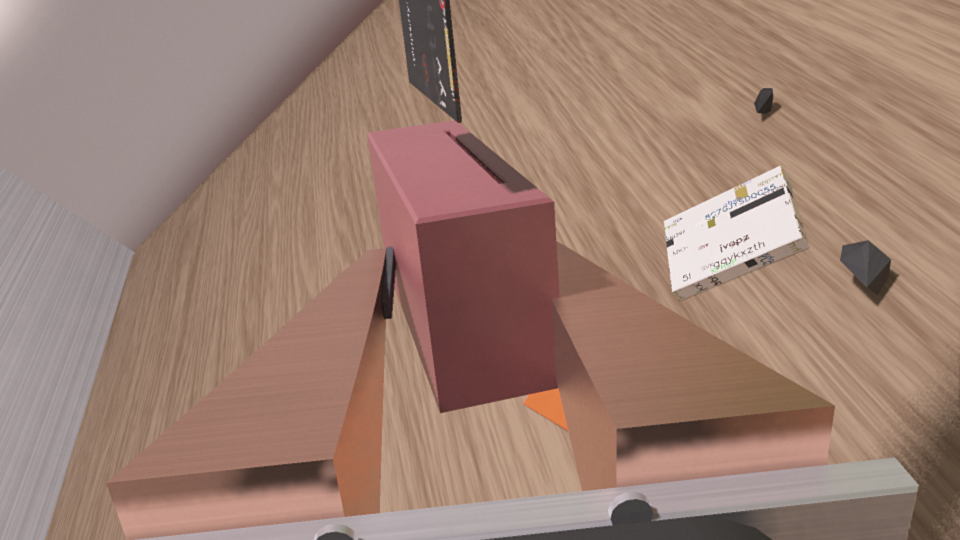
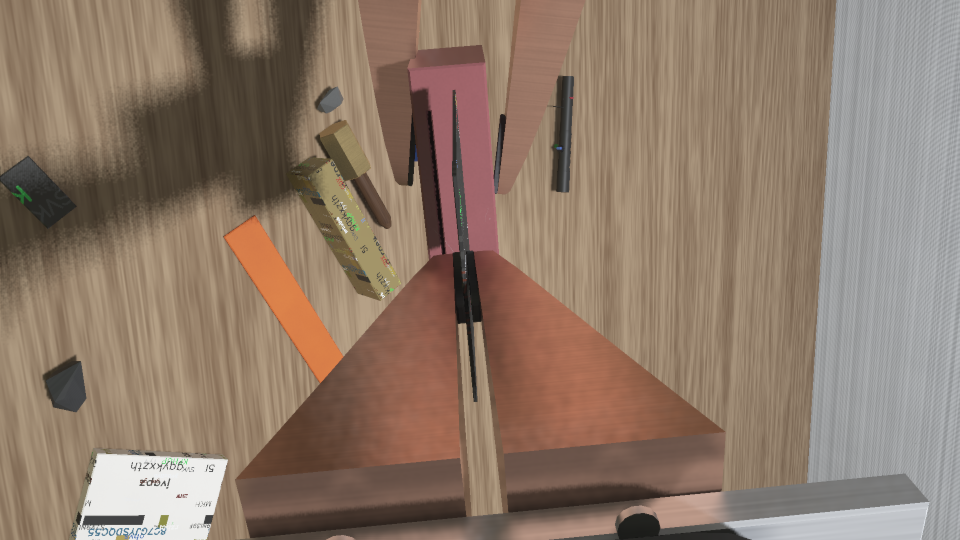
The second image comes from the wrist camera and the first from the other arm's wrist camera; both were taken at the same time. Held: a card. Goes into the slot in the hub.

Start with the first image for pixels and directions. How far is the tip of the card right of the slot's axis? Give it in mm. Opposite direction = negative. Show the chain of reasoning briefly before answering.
Tip at (431, 99), slot at (471, 152)
Gap along the axis ≈ 14.3 mm
Pushed straight in, it lands at (439, 168)
Its miss has a component of 33.3 px left
Scale that way ≈ 4.62 px/mm
Offset = 33.3 / 4.62 = 7.2 mm
Answer: -7.2
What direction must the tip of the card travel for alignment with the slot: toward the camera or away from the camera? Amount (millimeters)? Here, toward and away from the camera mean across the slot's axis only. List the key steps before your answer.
The first image: tip at (431, 99), slot at (471, 152)
The second image: tip at (461, 175), slot at (437, 191)
Let g be the gap along the axis, d the offset away from the first image's camera, and s the offset to the right in the first image
s ≈ -7.2 mm
In the first image it looks 11.3 mm out along the axis: 0.97 g + 0.23 d + 0.01 s = 11.3
In the second image it looks -5.5 mm out along the axis: 0.32 g + 0.95 d - 0.02 s = -5.5
Solving: g = 14.3 mm, d = -10.7 mm
Answer: 10.7 mm away
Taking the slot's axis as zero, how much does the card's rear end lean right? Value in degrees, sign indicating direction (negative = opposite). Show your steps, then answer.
Tip at (431, 99)
10 mm back along its center line: (425, 49)
If it were straight, that would be at (425, 49)
The difference has a component of 0.1 px left
At about 5.06 px/mm, that's 0.1 / 5.06 = 0.0 mm
Its rear end leans asin(0.0 / 10) = 0° that way
Answer: 0
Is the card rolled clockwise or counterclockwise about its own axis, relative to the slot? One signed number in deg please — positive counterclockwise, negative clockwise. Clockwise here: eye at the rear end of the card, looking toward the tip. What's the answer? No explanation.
0
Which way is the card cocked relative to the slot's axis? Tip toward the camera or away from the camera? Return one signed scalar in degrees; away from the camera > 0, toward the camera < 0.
0
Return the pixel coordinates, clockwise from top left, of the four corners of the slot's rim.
(445, 131), (450, 131), (505, 181), (498, 181)
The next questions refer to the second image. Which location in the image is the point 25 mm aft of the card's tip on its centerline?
(462, 201)
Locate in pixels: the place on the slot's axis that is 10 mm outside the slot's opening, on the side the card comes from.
(436, 201)
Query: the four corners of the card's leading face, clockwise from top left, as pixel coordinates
(452, 94), (455, 94), (469, 249), (467, 250)
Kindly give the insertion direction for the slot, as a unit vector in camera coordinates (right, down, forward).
[-0.03, -0.41, 0.91]
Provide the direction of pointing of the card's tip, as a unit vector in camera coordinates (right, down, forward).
[-0.03, -0.41, 0.91]
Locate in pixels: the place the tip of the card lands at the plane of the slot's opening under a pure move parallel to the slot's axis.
(461, 162)
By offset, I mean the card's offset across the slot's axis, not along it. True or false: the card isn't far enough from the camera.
True
